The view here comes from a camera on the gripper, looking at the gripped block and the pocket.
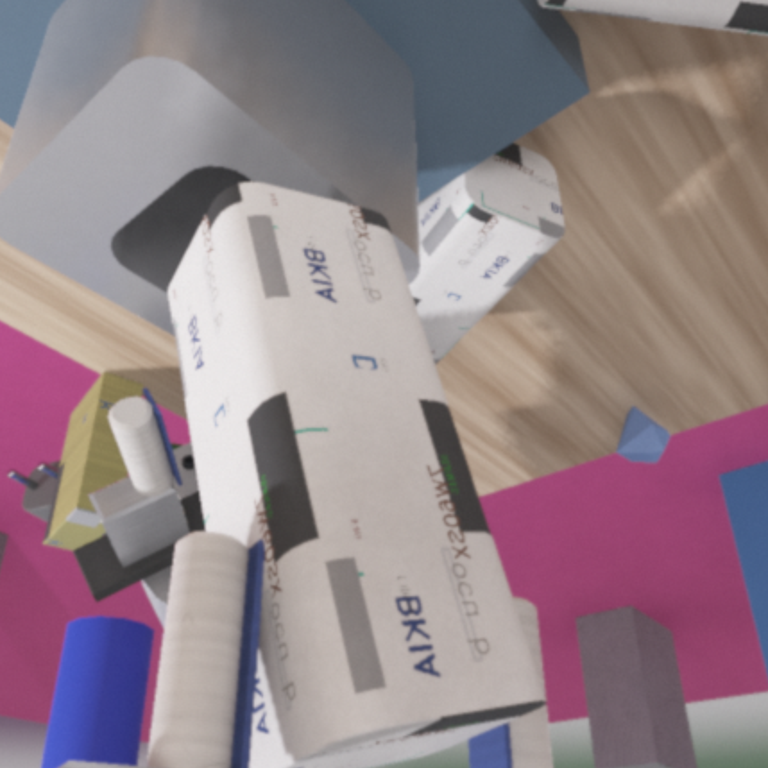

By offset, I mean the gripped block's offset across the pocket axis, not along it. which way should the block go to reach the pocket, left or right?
left
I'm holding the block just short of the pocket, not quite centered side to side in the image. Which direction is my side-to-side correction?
Leftward.
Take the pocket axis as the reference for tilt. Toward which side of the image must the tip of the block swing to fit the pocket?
Right
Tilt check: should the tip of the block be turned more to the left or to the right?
right
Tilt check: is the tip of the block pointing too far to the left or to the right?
left
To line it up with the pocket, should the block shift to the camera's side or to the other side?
the other side
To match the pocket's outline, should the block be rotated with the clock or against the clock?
with
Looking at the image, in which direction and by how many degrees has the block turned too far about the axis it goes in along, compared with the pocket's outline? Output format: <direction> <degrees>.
counterclockwise 18
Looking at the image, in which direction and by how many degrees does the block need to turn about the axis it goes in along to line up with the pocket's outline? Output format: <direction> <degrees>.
clockwise 18
